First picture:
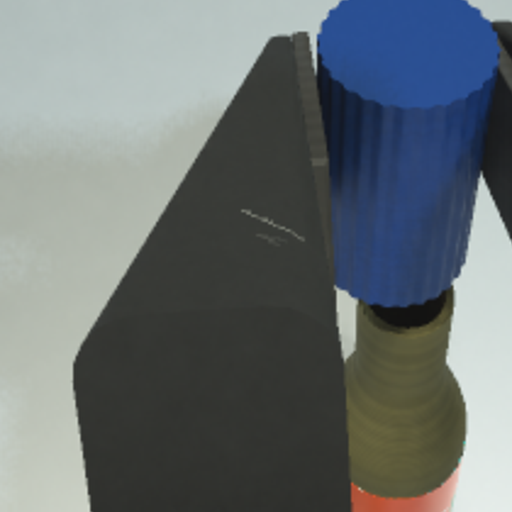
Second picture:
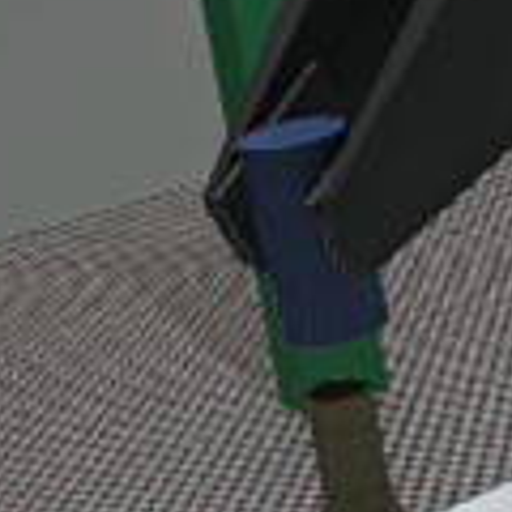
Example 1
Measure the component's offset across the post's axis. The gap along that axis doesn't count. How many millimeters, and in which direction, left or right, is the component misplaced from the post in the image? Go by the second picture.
1.6 mm, right
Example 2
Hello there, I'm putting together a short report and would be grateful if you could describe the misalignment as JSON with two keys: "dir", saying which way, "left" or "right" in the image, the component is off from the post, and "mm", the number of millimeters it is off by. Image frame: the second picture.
{"dir": "right", "mm": 1.6}
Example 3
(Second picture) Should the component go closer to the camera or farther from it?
Farther
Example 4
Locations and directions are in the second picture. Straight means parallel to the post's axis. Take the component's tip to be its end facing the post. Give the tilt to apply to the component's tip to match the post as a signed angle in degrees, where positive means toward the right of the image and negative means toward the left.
-3°
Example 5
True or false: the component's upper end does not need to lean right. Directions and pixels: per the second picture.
false
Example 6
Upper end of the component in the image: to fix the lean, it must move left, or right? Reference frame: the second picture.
right
